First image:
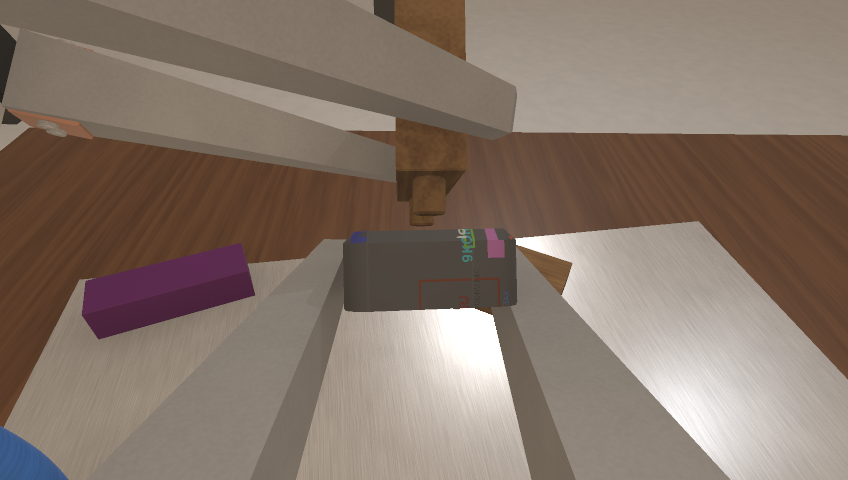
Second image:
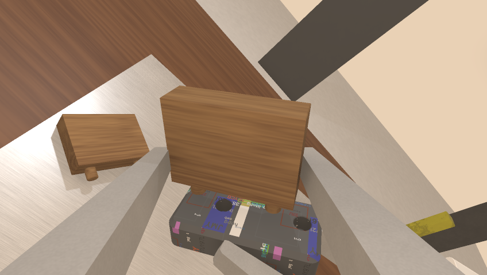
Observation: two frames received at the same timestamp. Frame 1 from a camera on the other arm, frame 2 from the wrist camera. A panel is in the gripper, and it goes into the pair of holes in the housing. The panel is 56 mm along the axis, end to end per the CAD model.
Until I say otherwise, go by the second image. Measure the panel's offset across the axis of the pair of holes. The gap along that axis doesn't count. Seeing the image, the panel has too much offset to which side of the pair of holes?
The left

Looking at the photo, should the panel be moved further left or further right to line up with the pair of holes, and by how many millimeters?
Further right, 14.9 mm

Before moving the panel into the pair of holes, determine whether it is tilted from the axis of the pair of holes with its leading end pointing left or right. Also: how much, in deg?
Right, 1.6 degrees

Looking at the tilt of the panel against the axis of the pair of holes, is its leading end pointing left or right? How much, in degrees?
Right, 1.6 degrees

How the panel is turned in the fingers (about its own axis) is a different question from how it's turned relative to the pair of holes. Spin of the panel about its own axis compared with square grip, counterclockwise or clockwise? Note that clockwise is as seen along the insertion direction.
Clockwise

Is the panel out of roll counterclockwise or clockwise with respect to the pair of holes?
Clockwise

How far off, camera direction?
5.0 mm too far from the camera.

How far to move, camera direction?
5.0 mm toward the camera.

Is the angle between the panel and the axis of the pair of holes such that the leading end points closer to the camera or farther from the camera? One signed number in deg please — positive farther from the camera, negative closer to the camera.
-1.2

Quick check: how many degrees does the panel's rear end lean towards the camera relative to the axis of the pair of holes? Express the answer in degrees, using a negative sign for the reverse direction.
-1.2
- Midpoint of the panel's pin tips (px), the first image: (424, 221)
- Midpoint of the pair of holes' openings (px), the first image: (424, 232)
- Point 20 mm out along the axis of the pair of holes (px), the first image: (422, 156)
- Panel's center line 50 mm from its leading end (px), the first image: (423, 55)
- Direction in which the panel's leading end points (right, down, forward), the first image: [0.01, 1.00, -0.04]
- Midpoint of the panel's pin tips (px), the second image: (234, 199)
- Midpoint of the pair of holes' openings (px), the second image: (262, 213)
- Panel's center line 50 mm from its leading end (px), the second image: (234, 112)
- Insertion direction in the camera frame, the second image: [-0.04, 0.85, 0.52]
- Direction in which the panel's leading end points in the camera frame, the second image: [-0.02, 0.87, 0.50]
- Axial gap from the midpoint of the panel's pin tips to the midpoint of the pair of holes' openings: 3.7 mm
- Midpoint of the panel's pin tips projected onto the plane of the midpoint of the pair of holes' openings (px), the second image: (234, 204)
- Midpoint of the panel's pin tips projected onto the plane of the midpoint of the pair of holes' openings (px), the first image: (425, 233)
